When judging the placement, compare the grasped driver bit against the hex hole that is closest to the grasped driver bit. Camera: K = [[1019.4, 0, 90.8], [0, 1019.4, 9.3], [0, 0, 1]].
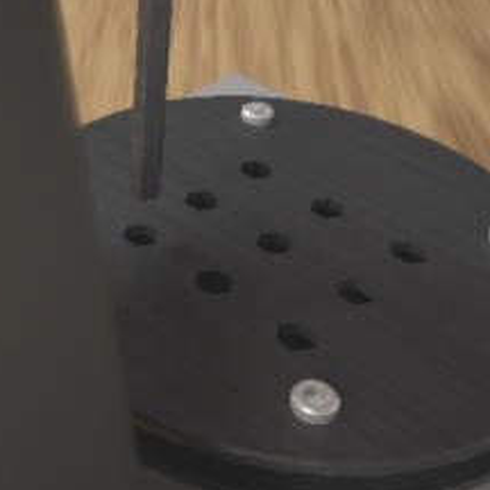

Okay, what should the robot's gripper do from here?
It's lined up and straight, so guide it straight in.
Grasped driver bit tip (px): [144, 193]
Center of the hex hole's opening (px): [140, 234]
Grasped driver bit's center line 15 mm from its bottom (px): [150, 94]
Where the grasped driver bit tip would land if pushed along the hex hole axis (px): [142, 233]
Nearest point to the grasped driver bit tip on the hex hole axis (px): [143, 194]
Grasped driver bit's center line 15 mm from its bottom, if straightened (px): [150, 94]
